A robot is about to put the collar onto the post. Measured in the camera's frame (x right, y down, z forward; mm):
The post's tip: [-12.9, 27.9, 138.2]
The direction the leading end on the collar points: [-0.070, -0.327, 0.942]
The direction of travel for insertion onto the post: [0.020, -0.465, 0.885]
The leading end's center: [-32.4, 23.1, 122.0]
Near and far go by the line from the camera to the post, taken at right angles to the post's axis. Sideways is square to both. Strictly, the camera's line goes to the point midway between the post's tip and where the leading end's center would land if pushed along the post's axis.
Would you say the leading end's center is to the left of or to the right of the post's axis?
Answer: left
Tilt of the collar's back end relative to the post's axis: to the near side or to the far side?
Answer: near side
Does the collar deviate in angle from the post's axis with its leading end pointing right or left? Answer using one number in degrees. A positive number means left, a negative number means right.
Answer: 2
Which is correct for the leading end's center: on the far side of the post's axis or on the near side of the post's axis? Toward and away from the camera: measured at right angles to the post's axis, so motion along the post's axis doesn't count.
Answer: near side
